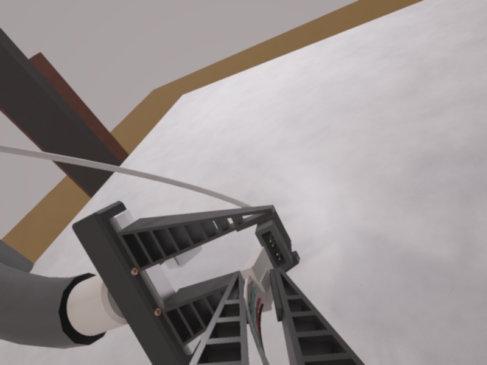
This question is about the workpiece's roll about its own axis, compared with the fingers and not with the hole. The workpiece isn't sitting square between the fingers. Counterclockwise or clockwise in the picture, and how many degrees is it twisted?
Counterclockwise, 21.7°

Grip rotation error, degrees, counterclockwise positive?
+21.7°

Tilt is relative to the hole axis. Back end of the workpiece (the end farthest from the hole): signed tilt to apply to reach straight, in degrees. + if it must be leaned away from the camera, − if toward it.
-4.7°

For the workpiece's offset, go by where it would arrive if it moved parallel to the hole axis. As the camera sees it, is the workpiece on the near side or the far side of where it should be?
the far side

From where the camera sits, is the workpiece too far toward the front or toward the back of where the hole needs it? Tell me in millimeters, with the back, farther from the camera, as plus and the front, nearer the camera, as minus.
+2.4 mm

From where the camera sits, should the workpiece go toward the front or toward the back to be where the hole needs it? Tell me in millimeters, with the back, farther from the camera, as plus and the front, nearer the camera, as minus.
-2.4 mm

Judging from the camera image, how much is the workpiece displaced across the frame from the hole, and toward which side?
2.8 mm toward the left

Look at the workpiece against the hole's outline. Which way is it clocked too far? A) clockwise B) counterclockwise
A

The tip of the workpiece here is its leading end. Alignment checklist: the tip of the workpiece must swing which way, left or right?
left

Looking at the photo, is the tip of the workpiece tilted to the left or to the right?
To the right.
